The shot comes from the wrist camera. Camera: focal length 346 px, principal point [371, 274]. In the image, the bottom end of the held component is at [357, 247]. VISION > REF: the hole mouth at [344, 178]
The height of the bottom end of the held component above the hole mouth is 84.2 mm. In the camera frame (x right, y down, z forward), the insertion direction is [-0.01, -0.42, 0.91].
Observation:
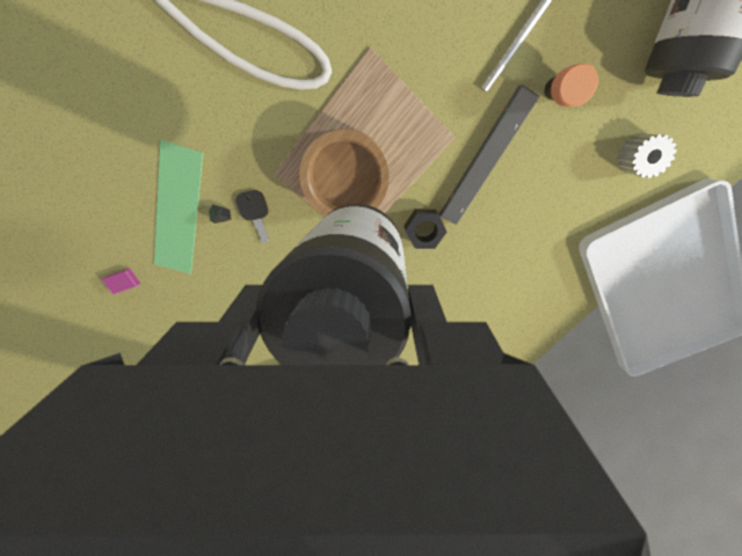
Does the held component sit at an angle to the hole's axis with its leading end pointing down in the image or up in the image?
down

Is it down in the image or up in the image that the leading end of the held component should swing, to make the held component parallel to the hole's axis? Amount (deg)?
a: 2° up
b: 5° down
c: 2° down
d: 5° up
d

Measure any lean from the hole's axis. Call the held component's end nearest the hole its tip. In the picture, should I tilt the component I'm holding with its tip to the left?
Yes

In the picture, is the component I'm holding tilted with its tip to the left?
No

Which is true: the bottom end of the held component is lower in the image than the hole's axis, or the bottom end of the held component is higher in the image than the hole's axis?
lower

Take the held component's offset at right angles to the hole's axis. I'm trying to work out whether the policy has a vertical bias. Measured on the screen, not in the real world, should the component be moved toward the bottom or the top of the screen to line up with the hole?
Top

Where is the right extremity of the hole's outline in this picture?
[379, 178]

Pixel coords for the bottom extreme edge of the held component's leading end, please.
[358, 285]

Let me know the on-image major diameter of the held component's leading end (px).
81 px

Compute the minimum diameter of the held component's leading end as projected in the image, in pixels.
78 px

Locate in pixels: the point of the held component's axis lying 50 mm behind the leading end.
[347, 277]

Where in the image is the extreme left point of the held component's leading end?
[317, 246]

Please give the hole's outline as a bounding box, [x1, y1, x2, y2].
[309, 141, 379, 212]

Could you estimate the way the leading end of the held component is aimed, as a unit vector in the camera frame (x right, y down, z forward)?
[0.05, -0.34, 0.94]

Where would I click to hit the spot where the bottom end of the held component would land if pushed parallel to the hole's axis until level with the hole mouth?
[360, 210]

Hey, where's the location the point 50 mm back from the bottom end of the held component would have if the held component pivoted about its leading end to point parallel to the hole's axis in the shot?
[354, 286]
